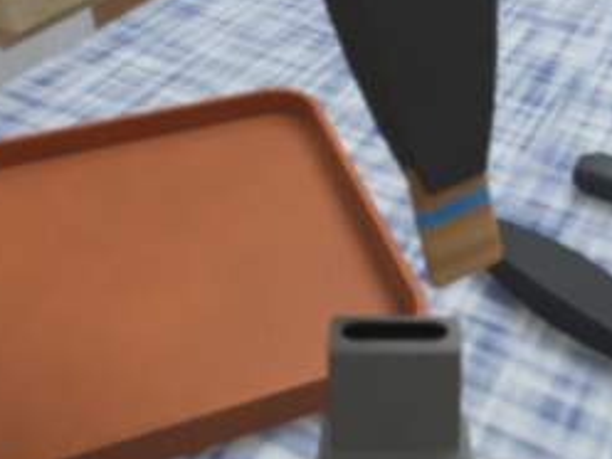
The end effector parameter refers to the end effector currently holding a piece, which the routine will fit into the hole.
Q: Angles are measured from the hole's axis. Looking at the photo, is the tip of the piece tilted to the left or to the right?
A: To the right.
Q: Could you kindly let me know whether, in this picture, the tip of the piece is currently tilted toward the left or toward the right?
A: The tip is tilted toward the right.
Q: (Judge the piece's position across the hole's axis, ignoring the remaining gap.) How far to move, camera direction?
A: 11 mm toward the camera.
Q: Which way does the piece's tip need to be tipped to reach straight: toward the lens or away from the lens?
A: Away from the lens, by 2°.
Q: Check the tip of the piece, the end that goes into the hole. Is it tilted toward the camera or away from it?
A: Toward the camera
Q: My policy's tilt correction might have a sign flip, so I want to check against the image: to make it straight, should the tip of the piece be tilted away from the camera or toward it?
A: The tip should be tilted away from the camera.
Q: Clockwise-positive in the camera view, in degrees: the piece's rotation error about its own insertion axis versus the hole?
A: -30°
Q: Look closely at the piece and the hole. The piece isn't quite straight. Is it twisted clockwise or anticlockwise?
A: anticlockwise
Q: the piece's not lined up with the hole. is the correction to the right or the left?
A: to the left
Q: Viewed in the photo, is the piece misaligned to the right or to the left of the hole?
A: Right
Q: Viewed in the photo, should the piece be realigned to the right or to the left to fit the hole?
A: Left
